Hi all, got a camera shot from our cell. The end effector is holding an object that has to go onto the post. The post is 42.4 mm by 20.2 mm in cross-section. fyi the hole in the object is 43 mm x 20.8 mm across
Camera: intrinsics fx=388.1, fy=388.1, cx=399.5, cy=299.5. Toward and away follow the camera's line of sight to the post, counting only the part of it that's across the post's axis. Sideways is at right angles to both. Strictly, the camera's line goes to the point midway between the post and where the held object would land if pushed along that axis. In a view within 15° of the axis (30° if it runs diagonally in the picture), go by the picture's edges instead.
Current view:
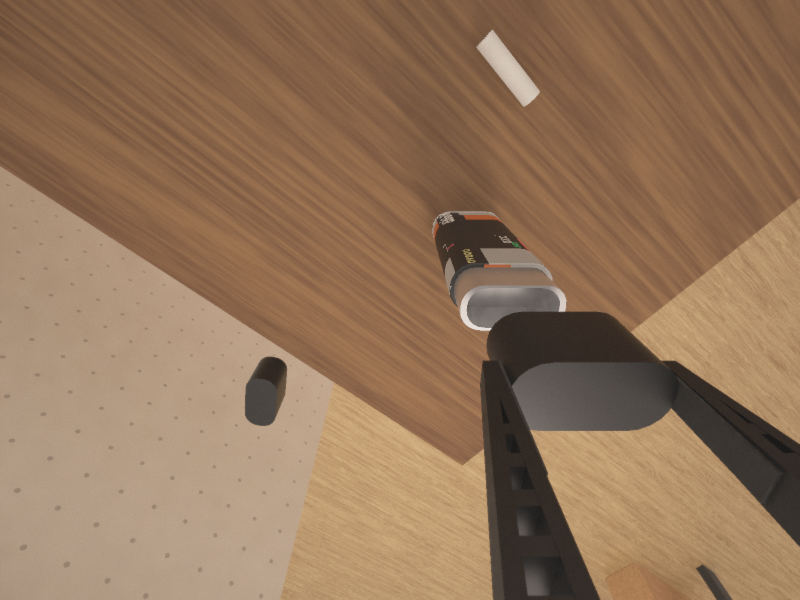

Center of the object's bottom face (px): [553, 341]
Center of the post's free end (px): [513, 308]
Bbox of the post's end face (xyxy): [460, 285, 566, 330]
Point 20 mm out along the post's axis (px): [527, 333]
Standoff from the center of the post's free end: 26.5 mm
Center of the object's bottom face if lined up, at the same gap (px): [533, 343]
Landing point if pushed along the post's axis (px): [529, 307]
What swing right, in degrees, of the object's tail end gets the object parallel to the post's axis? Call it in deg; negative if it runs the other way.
0.0
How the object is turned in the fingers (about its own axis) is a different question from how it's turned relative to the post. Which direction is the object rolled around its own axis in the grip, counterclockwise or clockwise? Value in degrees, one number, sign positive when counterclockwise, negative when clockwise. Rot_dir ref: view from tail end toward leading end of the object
0.0
